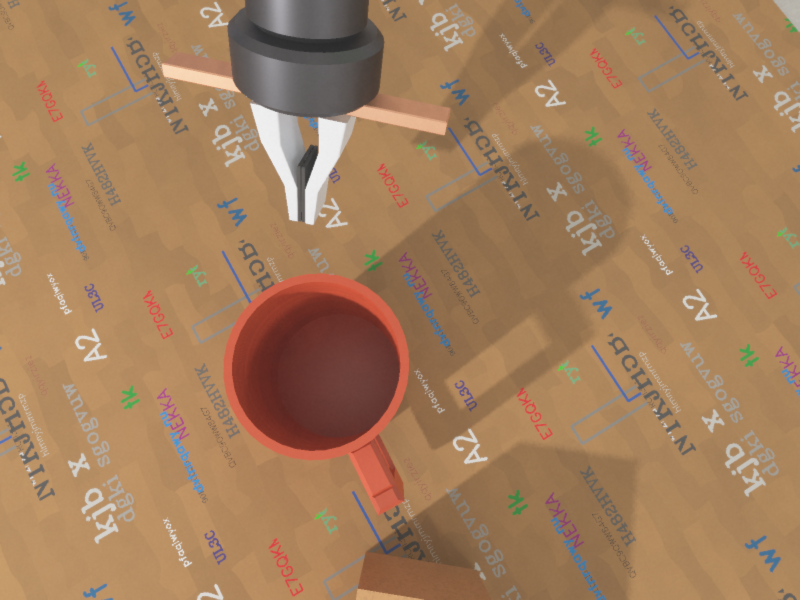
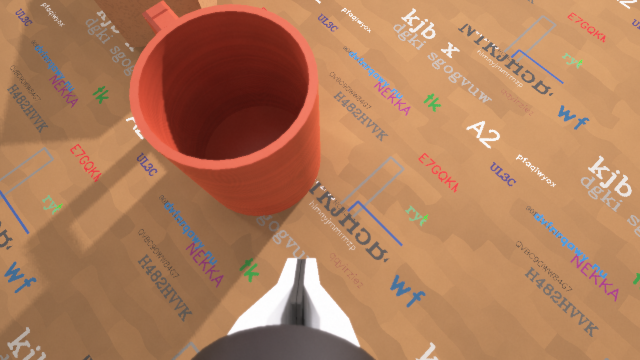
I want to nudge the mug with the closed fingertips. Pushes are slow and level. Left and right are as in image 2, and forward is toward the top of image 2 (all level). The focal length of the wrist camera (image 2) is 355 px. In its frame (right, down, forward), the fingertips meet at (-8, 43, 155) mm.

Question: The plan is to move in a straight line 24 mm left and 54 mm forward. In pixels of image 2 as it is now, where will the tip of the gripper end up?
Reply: (254, 162)

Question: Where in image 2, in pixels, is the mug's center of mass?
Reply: (242, 124)

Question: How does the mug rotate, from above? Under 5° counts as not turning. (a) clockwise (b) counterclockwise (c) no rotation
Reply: c
